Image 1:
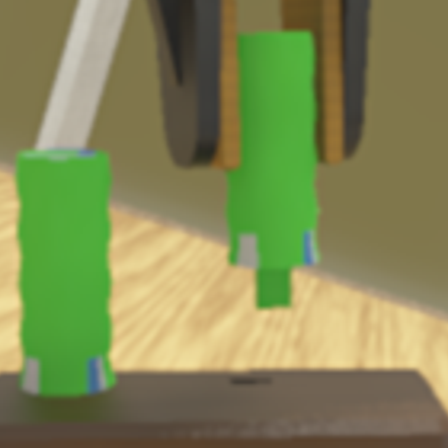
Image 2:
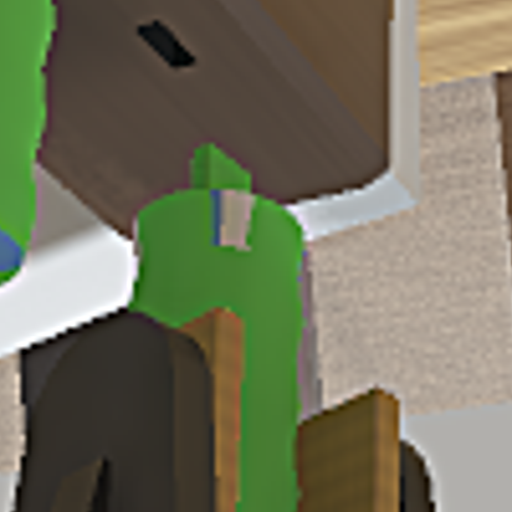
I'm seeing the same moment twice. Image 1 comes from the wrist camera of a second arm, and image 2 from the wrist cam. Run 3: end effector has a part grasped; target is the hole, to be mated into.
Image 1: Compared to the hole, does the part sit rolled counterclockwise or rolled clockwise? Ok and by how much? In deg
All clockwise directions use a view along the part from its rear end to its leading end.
counterclockwise, 8 degrees
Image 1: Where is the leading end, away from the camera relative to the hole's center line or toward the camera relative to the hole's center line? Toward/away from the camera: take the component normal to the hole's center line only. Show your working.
Image 1: leading end at [273, 308], hole at [251, 380]
Image 2: leading end at [222, 162], hole at [166, 45]
Let g be the gap along the axis, d the offset away from image 1's camera, and s the offset to the right in image 1
s ≈ 2.2 mm
In image 1 it looks 7.2 mm out along the axis: 0.96 g + 0.27 d = 7.2
In image 2 it looks 3.4 mm across the axis (right is positive): 0.86 d + 0.51 s = 3.4
Solving: g = 6.8 mm, d = 2.6 mm
=> away
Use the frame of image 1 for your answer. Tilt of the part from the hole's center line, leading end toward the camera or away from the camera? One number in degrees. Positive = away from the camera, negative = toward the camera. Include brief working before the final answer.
If it were straight, the part would be seen about 78° from end-on
It's seen about 79° from end-on
Its rear end leans 79 - 78 = 1° away from the camera, so its leading end points toward the camera
=> -1
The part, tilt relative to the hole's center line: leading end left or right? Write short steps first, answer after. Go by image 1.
Leading end at [273, 308]
20 mm back along its center line: [269, 108]
If it were straight, that would be at [275, 108]
The difference has a component of 6.1 px left
At about 10.18 px/mm, that's 6.1 / 10.18 = 0.6 mm
Its rear end leans asin(0.6 / 20) = 2° that way, so its leading end points right
=> right
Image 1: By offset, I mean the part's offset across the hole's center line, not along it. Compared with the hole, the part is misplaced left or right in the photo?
Right
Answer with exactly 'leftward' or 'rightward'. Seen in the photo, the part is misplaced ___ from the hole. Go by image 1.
rightward
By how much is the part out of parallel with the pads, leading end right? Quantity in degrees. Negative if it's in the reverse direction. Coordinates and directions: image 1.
0
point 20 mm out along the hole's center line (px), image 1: [251, 180]
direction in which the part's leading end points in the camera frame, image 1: [0.02, 0.99, 0.13]
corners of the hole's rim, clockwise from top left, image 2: [132, 27], [159, 20], [199, 63], [172, 70]
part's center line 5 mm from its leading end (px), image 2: [219, 241]
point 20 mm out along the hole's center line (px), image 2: [145, 371]
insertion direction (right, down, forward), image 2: [0.01, -0.93, 0.38]
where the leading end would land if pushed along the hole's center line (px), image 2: [228, 58]
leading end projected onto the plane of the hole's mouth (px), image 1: [273, 373]
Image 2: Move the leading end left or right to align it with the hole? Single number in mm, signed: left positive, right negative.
3.4
